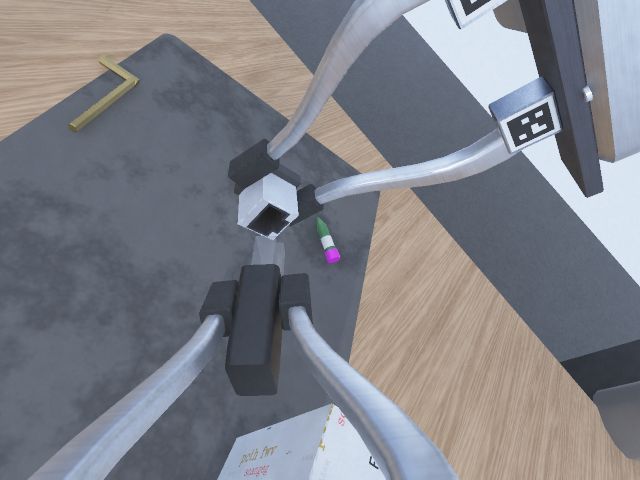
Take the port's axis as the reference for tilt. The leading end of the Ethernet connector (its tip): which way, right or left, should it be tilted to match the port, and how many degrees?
Left, 5°
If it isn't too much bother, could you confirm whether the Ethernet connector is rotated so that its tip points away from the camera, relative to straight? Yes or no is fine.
Yes
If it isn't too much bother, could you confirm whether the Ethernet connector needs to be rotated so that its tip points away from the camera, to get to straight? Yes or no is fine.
No
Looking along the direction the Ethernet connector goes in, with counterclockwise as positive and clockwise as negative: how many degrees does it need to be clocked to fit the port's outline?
-43°
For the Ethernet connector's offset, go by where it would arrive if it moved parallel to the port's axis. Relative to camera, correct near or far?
Near
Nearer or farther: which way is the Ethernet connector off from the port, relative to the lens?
Farther
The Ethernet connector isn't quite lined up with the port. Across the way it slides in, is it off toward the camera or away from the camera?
away
